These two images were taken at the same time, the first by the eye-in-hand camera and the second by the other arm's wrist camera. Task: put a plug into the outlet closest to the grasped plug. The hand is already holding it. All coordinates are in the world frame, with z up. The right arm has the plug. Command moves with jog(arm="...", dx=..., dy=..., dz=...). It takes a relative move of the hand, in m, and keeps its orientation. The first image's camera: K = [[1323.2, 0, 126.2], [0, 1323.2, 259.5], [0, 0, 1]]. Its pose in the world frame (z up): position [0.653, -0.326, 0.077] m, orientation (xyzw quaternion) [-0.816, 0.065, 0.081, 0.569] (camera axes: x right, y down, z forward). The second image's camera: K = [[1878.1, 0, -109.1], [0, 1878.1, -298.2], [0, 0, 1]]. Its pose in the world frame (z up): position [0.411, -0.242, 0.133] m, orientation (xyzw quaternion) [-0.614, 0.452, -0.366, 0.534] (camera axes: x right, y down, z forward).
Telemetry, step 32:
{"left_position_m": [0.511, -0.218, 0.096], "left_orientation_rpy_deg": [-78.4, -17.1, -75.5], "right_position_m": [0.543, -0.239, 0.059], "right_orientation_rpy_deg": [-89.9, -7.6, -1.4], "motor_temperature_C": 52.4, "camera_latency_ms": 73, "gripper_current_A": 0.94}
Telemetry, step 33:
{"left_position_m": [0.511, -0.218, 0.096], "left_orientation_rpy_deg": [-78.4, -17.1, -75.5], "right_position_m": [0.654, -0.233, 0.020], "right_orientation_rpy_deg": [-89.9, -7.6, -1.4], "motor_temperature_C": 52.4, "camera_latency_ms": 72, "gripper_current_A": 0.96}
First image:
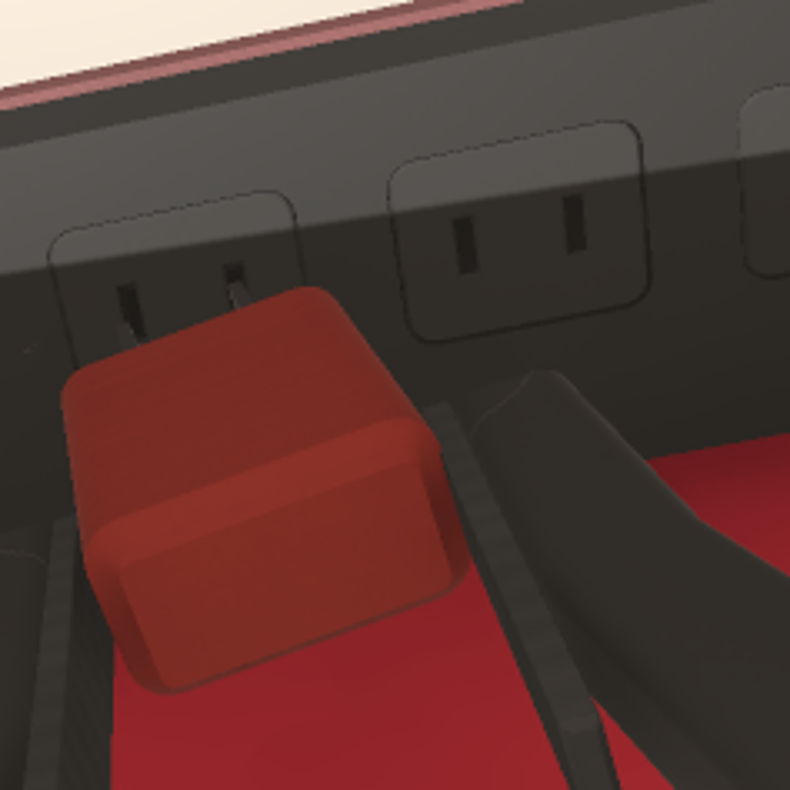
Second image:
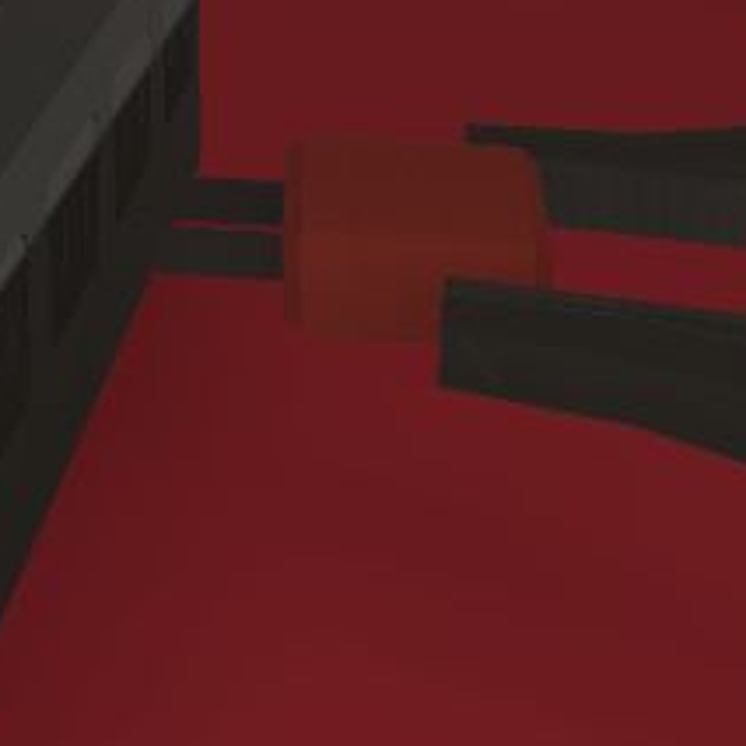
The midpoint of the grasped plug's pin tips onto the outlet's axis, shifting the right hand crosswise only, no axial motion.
jog(arm="right", dx=0.000, dy=0.000, dz=-0.002)
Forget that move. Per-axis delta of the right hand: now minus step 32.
[0.111, 0.006, -0.039]
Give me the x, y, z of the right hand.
[0.654, -0.233, 0.020]
